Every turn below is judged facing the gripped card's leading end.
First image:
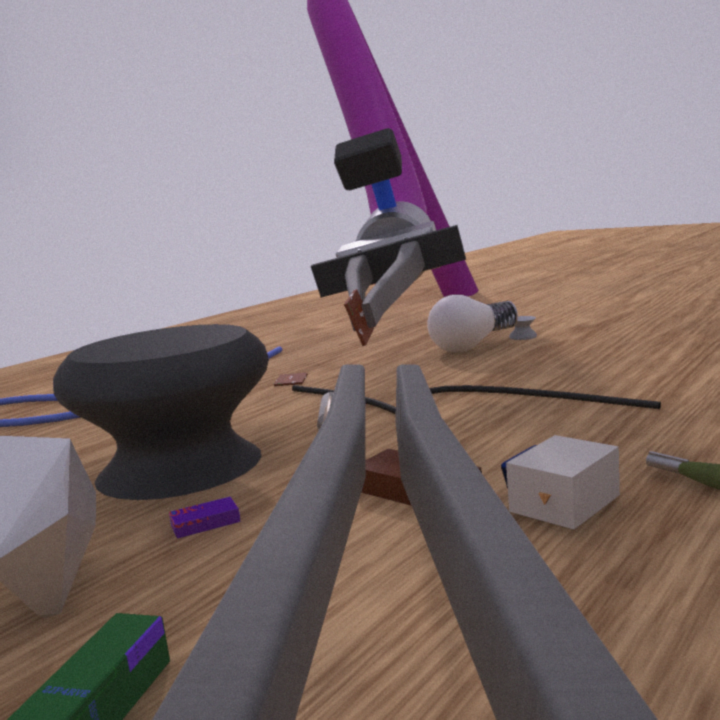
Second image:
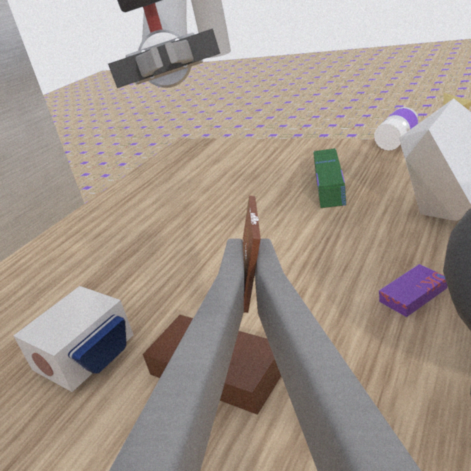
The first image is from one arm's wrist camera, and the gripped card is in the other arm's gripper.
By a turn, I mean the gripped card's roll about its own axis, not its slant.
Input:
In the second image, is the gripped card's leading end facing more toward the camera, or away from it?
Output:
away

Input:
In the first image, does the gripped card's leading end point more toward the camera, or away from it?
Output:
toward

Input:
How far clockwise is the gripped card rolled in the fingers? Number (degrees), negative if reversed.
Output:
-7
